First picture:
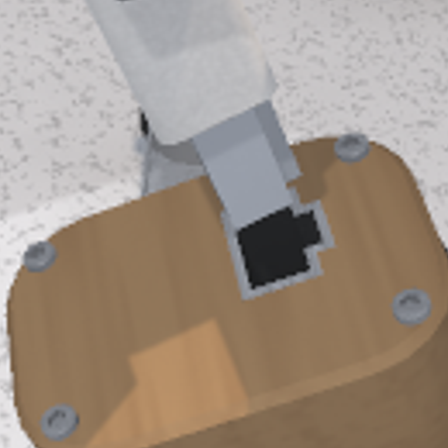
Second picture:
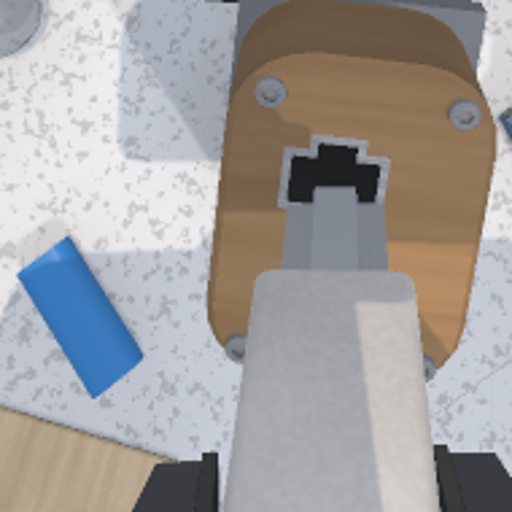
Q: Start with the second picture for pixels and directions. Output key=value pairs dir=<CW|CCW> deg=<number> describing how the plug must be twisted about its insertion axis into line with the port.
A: dir=CW deg=8.2

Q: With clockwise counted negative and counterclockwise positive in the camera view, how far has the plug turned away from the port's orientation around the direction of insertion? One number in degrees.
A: +8.2°

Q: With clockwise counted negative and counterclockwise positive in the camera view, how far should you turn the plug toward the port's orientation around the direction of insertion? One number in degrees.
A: -8.2°

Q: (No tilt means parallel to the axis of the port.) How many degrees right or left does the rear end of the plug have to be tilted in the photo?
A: 2.3° right.
